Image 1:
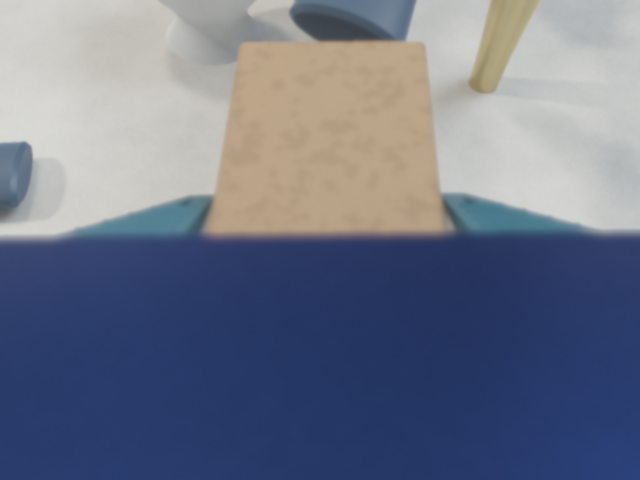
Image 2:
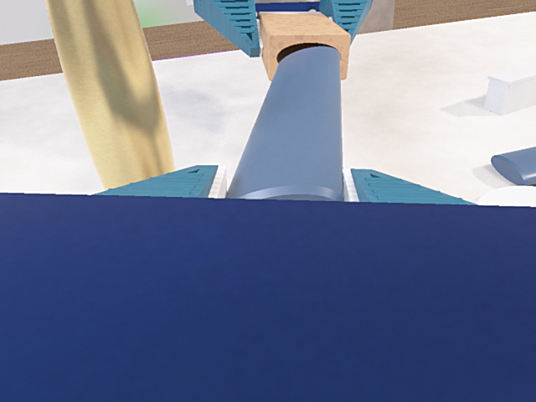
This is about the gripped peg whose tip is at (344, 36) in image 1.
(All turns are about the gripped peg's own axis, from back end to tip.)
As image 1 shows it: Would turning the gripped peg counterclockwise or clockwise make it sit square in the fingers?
Counterclockwise
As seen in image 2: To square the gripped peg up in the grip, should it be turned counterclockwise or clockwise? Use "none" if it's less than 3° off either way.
Clockwise
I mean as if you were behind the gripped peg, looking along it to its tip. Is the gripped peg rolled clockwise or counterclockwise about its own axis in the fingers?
Counterclockwise
